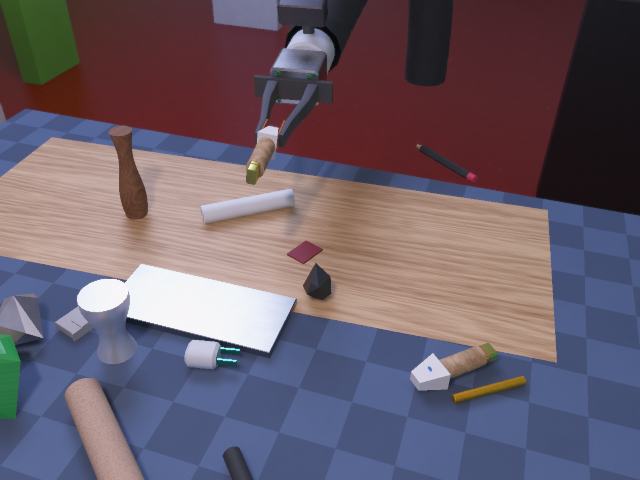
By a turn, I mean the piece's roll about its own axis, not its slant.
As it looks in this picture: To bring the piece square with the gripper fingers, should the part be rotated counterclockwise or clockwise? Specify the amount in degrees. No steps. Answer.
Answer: 7° counterclockwise
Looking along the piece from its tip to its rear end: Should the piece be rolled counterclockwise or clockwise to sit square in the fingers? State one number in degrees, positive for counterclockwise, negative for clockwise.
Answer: 7
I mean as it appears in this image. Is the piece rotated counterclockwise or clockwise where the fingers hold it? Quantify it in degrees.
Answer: 7° clockwise
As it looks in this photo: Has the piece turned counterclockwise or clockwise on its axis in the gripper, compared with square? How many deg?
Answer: 7° clockwise
